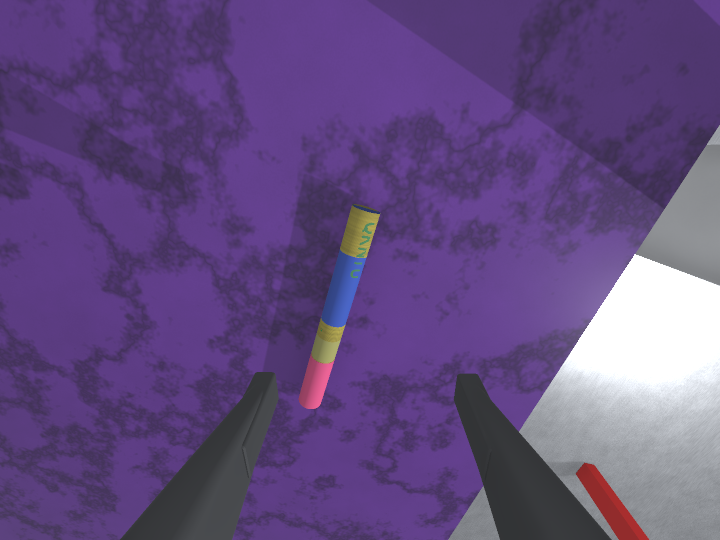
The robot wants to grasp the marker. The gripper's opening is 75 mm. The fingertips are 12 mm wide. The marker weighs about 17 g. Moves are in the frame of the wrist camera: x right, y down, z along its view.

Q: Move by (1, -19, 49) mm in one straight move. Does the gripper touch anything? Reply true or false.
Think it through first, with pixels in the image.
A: Path of the gripper's tip: (365, 386) to (365, 320)
Height above the table: 70 mm to 18 mm
Nothing is in the way.
Answer: false

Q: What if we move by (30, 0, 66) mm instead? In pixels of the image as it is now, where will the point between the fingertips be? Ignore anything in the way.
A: (410, 346)

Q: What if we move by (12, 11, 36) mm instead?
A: (386, 380)

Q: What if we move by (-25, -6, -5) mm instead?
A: (304, 376)

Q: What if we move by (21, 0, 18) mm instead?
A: (408, 371)

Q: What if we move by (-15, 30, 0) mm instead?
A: (331, 456)

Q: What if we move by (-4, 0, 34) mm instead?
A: (357, 361)

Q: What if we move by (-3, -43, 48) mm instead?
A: (359, 280)

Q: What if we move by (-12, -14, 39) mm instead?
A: (343, 333)
